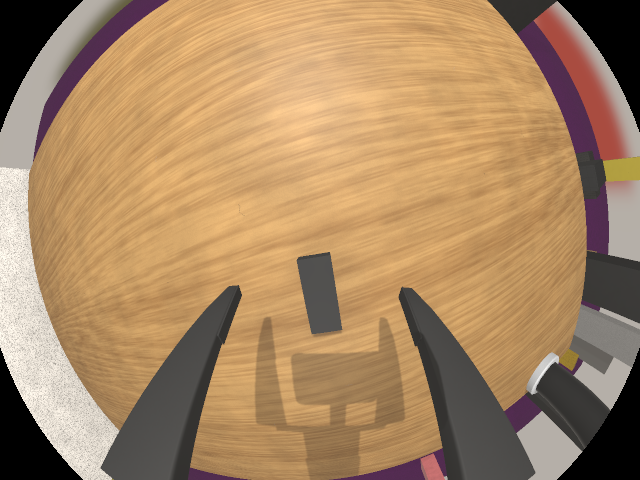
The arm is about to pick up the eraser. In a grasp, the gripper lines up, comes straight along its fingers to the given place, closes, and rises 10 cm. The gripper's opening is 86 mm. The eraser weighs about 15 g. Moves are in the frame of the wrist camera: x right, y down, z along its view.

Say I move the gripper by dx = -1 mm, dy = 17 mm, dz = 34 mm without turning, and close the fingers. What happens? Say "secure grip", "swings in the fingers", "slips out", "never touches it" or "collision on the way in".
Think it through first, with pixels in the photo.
Open fingertips: [257, 302] and [379, 303]
Their height above the table: 23 mm
Way in: clear.
Between the pads: nothing. They close 9 mm short of it.
Answer: never touches it

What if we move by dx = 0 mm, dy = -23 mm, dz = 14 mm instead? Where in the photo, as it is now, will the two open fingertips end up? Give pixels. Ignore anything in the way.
[247, 246] and [392, 247]

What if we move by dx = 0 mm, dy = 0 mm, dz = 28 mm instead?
[256, 280] and [384, 281]
